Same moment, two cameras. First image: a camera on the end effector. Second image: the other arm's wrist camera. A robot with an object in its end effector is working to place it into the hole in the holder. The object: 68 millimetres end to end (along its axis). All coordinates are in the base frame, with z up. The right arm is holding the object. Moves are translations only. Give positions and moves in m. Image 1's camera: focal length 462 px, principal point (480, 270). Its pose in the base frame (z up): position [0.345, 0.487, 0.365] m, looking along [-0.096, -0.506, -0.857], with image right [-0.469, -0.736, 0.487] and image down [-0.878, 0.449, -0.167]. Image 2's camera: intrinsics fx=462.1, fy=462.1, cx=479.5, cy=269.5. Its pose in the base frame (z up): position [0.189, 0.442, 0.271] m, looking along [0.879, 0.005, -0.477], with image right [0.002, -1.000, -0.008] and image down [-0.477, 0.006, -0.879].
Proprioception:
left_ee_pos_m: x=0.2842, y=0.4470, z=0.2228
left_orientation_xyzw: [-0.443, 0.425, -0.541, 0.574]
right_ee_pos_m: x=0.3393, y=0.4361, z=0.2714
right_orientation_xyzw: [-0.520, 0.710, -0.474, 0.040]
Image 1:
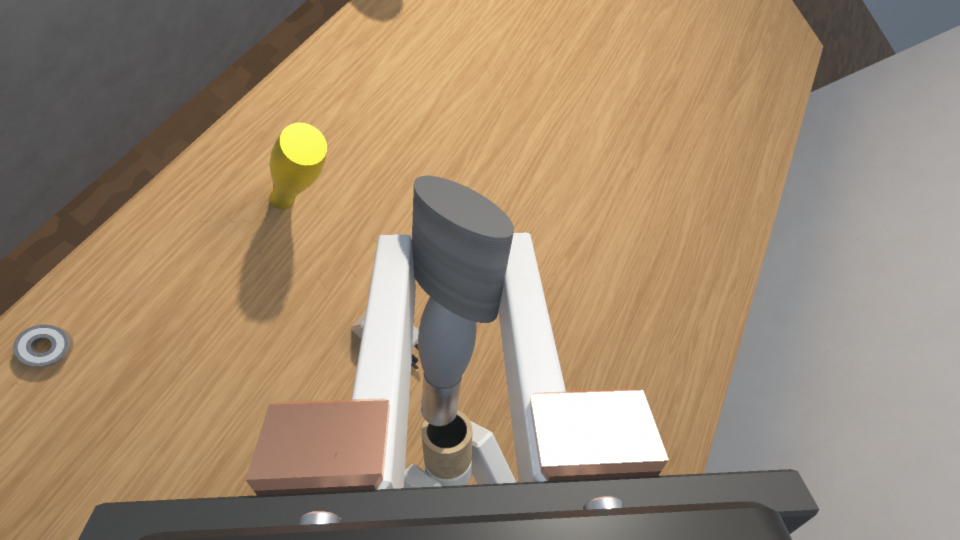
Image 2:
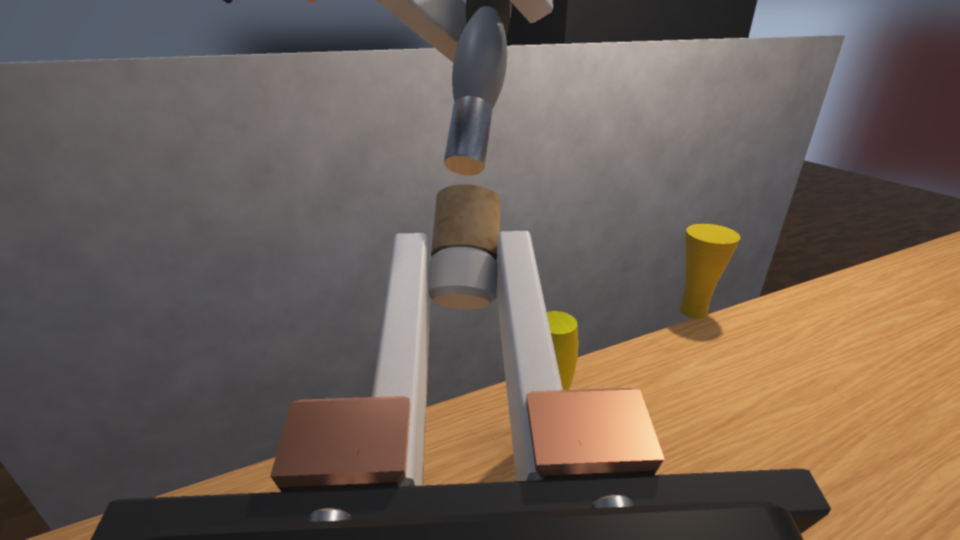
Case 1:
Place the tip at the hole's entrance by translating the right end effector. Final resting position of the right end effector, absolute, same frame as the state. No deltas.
x=0.3311, y=0.4349, z=0.2654
